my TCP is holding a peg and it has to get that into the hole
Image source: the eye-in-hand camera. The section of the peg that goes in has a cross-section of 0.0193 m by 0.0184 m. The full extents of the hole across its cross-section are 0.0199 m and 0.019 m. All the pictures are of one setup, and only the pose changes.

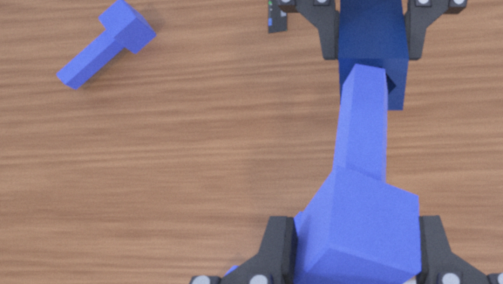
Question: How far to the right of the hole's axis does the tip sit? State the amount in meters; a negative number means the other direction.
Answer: -0.002
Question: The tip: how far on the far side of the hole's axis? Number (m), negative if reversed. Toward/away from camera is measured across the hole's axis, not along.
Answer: -0.004
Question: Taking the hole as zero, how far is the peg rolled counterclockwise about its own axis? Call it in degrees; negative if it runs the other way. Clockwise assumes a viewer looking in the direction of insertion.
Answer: -27
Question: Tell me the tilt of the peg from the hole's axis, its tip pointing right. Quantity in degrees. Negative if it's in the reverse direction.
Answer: 4
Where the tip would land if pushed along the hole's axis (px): [366, 78]

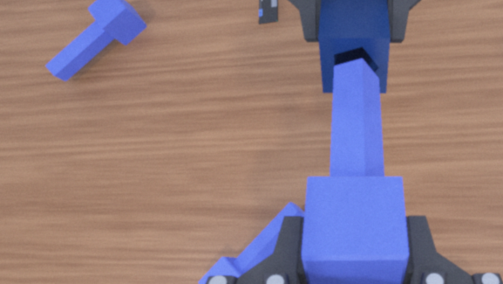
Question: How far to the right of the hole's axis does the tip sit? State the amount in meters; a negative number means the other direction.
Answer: 0.000
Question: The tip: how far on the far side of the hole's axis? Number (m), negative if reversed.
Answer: 0.000
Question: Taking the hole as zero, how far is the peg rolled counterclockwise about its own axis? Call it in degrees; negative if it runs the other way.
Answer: 0
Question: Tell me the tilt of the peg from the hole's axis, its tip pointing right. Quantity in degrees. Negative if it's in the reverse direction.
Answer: 0
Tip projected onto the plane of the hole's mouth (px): [354, 67]

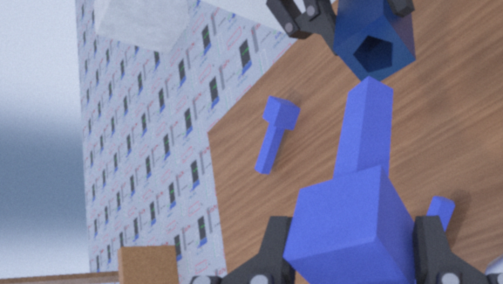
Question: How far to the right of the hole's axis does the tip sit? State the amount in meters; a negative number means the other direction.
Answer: -0.001
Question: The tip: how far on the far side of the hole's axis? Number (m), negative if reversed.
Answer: 0.002
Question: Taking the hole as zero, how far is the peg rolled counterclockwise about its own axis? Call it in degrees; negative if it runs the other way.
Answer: -11
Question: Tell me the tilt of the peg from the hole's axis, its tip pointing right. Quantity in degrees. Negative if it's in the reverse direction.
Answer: 3
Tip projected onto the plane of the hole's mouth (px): [372, 57]

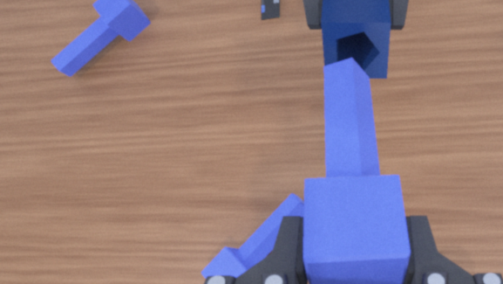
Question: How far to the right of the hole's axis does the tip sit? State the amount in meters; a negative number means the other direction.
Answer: -0.005
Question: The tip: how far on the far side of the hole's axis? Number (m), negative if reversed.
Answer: 0.001
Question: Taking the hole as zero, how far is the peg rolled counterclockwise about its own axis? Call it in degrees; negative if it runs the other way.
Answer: 0
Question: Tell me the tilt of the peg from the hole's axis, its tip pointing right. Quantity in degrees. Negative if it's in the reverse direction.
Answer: -3
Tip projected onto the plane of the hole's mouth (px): [344, 53]

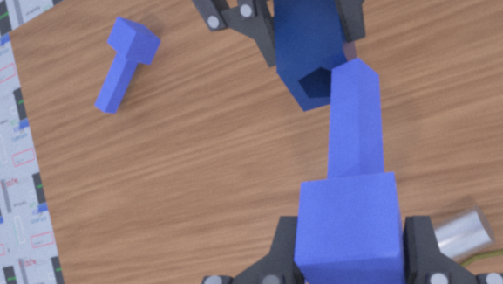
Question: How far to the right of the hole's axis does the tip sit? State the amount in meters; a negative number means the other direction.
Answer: 0.014
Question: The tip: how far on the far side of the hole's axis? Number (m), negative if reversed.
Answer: -0.004
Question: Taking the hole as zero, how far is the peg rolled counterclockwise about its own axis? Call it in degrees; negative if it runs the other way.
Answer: -7
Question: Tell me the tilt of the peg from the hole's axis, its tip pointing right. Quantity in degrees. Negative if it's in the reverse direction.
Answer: 6
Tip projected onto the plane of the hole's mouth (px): [354, 73]

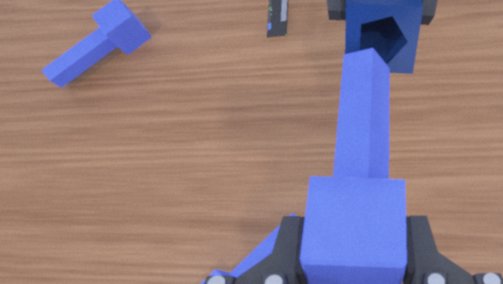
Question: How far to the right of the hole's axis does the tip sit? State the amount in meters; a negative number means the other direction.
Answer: -0.007
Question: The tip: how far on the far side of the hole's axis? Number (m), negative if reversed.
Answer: 0.009
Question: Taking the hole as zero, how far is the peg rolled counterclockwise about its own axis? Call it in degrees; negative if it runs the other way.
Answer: 2
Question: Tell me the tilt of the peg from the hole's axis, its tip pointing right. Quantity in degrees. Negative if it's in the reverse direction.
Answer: 3
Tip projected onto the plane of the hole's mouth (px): [364, 62]

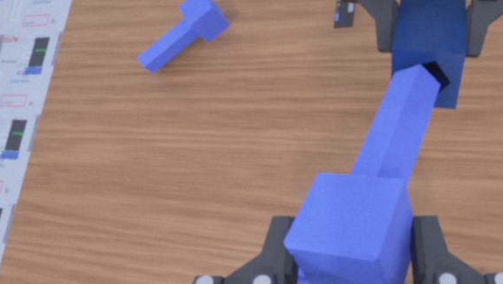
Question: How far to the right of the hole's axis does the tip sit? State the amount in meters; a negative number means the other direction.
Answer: -0.003
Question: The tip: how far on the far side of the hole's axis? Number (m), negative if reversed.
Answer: 0.000
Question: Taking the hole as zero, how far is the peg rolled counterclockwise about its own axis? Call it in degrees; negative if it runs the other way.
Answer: 12
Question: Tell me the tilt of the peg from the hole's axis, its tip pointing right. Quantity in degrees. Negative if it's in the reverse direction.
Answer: 10
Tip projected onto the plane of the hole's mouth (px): [417, 80]

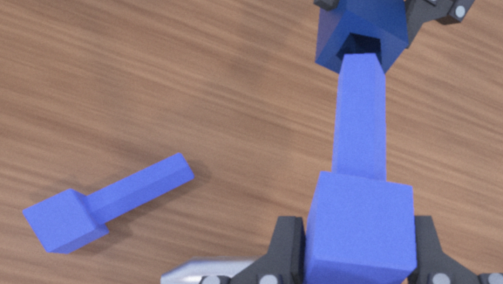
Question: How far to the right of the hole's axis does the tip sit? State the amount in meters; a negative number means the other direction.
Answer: 0.000
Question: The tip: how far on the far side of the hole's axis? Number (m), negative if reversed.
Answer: 0.003
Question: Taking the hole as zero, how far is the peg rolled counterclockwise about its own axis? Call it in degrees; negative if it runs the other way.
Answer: 17
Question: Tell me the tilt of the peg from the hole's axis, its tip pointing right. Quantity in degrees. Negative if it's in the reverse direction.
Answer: 1
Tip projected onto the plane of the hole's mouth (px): [361, 59]
